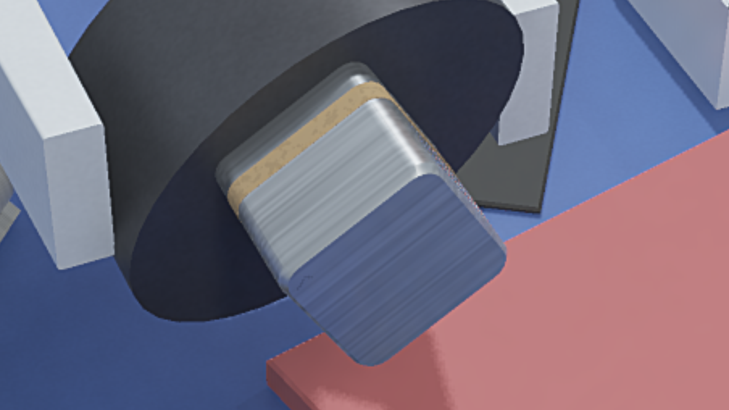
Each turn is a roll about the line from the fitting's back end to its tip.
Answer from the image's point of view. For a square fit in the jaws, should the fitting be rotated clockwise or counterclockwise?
Clockwise

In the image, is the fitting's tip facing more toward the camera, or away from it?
Toward

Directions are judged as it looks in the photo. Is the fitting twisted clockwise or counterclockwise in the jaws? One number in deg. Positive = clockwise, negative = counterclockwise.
-30.6

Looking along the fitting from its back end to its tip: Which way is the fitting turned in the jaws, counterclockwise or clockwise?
Clockwise
